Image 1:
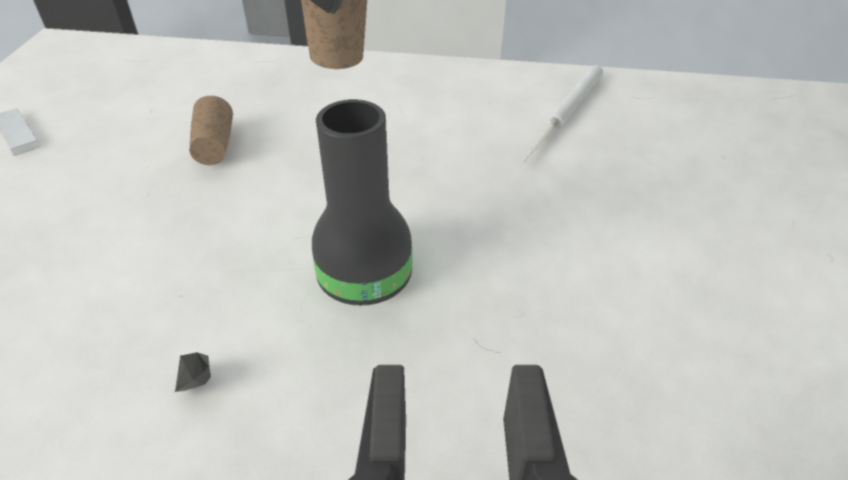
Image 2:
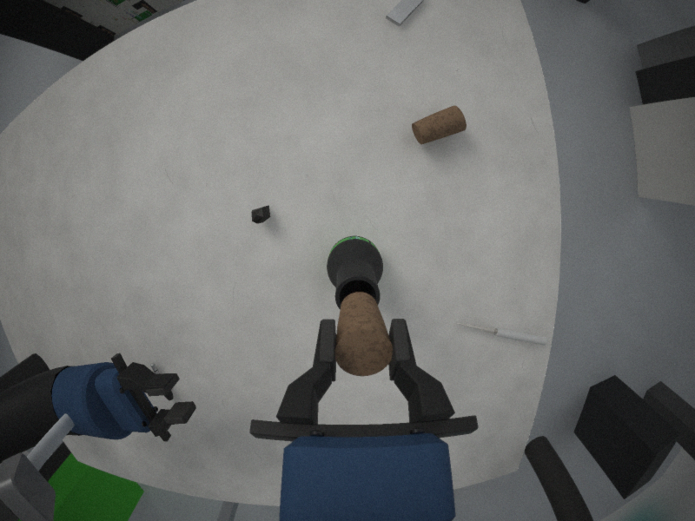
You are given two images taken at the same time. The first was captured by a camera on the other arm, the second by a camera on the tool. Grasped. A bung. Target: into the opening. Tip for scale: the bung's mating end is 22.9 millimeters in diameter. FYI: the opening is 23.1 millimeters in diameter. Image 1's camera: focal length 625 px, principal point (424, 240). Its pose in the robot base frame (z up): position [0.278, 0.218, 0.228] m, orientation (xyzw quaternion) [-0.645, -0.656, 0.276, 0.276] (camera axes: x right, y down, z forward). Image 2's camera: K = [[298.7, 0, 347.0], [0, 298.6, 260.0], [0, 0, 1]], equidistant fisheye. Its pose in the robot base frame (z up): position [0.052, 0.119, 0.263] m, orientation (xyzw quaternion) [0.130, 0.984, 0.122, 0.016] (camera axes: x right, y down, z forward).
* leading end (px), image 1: (336, 55)
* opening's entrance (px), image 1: (350, 117)
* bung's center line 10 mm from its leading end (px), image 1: (335, 30)
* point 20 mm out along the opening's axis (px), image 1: (346, 72)
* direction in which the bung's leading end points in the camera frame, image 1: [-0.06, 0.72, 0.69]
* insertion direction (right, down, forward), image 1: [-0.01, 0.72, 0.69]
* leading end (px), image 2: (359, 308)
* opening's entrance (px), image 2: (357, 297)
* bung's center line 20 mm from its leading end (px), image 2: (361, 327)
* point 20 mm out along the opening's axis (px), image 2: (358, 310)
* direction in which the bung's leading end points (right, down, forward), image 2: [-0.01, -0.30, 0.95]
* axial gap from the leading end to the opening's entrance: 26 mm
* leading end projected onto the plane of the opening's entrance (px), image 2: (357, 292)
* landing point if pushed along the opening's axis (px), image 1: (342, 116)
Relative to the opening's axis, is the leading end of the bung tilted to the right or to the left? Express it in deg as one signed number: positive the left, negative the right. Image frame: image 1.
3
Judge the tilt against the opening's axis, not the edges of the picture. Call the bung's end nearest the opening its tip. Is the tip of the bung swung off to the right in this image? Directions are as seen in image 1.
No.
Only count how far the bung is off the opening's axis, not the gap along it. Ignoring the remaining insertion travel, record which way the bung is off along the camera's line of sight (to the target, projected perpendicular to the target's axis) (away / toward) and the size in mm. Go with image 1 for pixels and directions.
Away, 1 mm
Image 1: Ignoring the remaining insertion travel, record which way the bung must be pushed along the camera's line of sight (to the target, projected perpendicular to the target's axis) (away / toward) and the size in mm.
Toward, 1 mm
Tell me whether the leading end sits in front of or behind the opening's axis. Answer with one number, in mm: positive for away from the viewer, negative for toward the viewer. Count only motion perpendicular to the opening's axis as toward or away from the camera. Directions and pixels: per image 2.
-4
